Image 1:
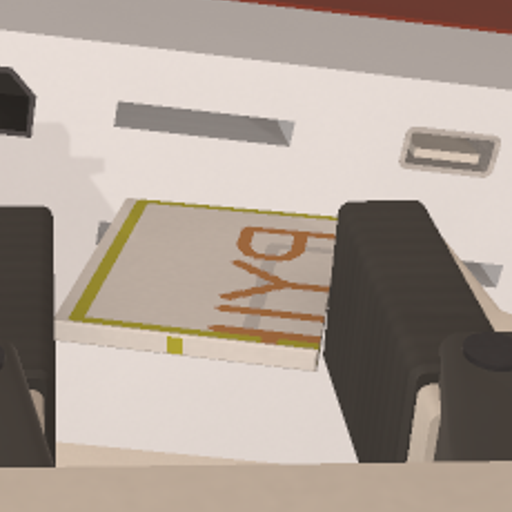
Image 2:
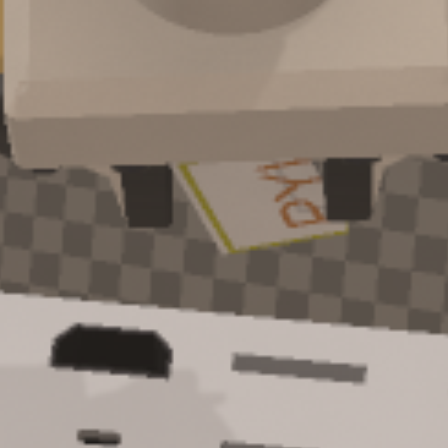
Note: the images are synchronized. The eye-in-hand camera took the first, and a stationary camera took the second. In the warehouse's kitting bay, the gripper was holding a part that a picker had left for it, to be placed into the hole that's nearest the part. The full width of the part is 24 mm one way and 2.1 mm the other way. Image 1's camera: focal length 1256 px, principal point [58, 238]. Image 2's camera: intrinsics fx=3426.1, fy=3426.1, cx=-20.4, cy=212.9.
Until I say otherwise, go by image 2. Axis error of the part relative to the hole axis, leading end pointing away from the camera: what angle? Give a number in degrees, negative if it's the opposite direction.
-2
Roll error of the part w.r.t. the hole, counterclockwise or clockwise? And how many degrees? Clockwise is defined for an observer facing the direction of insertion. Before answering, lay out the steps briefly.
Across its leading end, its midline runs from [223, 250] to [349, 228]
Matched to the hole, that would run from [223, 242] to [349, 236]
So it's rolled about 8° counterclockwise
So: Counterclockwise, 8 degrees
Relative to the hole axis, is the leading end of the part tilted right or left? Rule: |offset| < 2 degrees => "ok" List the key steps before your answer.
Leading end at [285, 239]
20 mm back along its center line: [254, 183]
If it were straight, that would be at [284, 184]
The difference has a component of 30.8 px left
At about 5.64 px/mm, that's 30.8 / 5.64 = 5.5 mm
Its tail end leans asin(5.5 / 20) = 16° that way, so its leading end points right
So: Right
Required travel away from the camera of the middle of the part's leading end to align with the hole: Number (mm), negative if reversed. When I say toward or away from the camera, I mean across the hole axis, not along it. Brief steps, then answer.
Image 2: leading end at [285, 239], hole at [299, 368]
Image 1: leading end at [231, 215], hole at [204, 124]
Let g be the gap along the axis, d the offset away from image 2's camera, and s the offset to the right in image 2
s ≈ -2.1 mm
In image 2 it looks 23.6 mm out along the axis: 0.46 g + 0.89 d = 23.6
In image 1 it looks 10.7 mm out along the axis: 0.37 g - 0.87 d + 0.32 s = 10.7
Solving: g = 42.0 mm, d = 4.8 mm
So: -4.8
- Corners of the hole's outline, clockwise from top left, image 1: [117, 101], [295, 121], [289, 146], [113, 126]
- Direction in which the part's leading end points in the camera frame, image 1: [0.26, -0.38, 0.89]
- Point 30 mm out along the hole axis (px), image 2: [298, 293]
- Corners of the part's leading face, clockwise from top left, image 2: [223, 245], [349, 223], [349, 233], [223, 255]
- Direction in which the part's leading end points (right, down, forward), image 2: [0.35, 0.51, 0.78]
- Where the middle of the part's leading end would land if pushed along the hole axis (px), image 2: [287, 346]
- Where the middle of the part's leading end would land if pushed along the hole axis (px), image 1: [191, 92]
